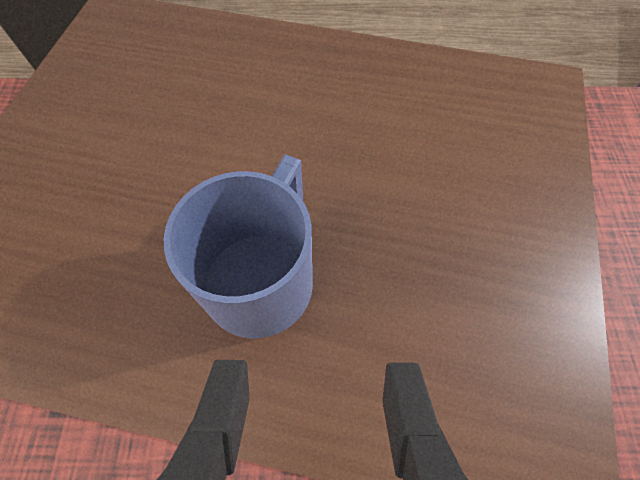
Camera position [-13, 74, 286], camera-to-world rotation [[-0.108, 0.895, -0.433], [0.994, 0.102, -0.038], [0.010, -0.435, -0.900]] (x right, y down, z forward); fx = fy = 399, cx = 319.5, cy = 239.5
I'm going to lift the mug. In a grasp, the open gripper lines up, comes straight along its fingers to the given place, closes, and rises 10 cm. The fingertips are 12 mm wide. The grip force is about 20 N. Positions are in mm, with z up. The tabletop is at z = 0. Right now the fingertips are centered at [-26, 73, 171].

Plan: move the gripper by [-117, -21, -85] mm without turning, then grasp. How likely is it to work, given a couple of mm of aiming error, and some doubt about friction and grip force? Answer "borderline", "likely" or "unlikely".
borderline
